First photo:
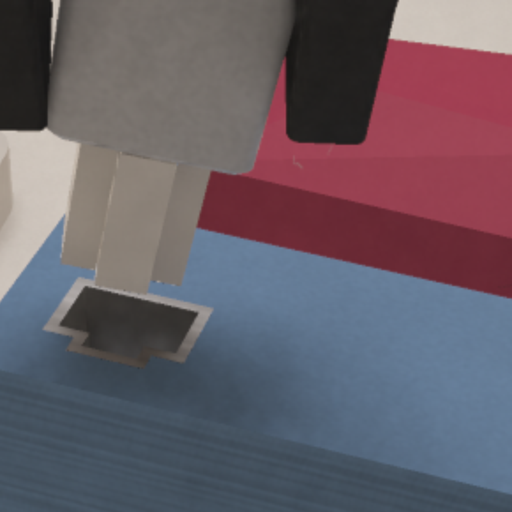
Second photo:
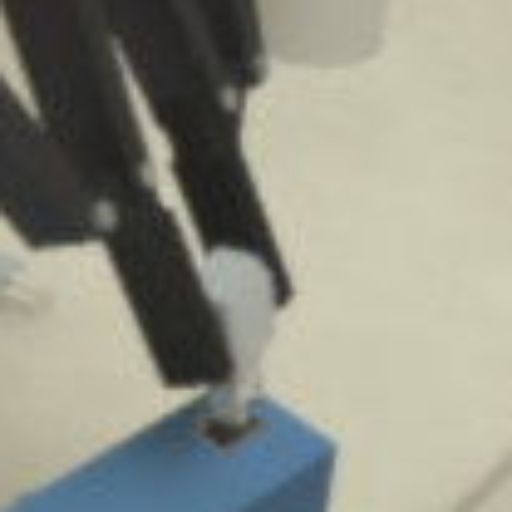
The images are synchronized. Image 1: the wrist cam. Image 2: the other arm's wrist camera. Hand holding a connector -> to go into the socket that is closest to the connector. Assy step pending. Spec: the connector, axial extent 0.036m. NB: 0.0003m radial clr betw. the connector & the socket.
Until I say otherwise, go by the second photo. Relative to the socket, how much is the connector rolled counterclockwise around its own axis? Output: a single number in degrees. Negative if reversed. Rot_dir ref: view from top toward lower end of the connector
+19
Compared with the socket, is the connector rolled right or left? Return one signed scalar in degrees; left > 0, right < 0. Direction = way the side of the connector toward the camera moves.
-19
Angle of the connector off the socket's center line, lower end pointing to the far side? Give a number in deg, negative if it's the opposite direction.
+8
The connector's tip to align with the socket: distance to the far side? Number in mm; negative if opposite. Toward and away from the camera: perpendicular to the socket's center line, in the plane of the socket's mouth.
-0.2
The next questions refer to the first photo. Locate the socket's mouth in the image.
(129, 319)
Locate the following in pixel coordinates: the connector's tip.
(122, 254)
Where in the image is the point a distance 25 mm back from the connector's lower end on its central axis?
(172, 15)
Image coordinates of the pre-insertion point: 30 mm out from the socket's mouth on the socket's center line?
(126, 22)
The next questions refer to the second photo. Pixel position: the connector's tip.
(239, 403)
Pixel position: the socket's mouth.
(231, 428)
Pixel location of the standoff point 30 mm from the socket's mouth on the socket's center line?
(241, 313)
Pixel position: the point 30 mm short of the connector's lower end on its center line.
(225, 298)
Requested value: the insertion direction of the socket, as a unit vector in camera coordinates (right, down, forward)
[-0.02, 0.76, 0.65]
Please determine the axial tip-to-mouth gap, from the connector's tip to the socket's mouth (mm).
6.8 mm
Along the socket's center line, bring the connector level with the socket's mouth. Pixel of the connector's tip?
(237, 427)
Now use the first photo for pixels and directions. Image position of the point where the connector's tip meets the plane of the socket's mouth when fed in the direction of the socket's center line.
(123, 313)
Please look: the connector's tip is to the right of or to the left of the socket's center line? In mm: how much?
left, 0.6 mm
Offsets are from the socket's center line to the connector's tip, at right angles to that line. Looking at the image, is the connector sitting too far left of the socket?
Yes
